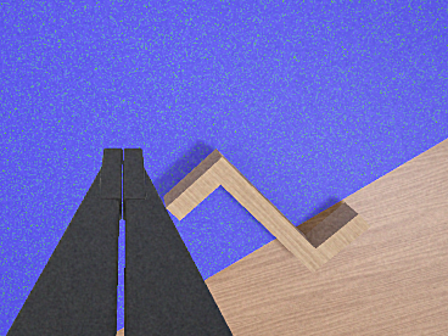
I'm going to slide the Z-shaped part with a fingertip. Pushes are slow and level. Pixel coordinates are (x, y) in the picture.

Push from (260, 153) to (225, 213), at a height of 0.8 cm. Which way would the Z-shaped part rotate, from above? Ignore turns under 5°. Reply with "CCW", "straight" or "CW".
CCW
